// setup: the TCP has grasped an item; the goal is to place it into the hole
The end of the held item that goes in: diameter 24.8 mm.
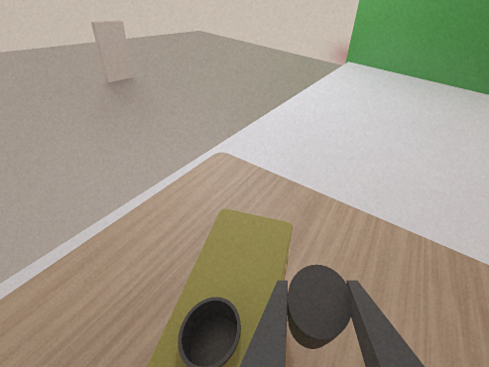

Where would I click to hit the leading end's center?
[311, 318]

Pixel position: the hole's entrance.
[210, 330]

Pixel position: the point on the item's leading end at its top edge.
[310, 292]

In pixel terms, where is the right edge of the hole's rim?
[236, 331]

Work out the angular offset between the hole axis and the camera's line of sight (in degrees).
16

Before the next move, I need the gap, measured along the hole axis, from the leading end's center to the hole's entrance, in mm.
11.9

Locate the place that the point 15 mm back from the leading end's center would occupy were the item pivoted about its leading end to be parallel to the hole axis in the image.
[315, 307]

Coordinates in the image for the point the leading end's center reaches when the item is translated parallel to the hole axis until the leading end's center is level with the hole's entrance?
[308, 326]

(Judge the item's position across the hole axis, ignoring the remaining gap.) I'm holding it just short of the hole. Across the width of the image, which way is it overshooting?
To the right.

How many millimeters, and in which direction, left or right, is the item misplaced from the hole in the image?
47.1 mm, right

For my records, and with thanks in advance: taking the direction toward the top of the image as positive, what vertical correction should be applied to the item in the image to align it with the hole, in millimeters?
-2.8 mm

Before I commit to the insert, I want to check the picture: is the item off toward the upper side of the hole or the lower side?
It's off toward the upper side in the picture.
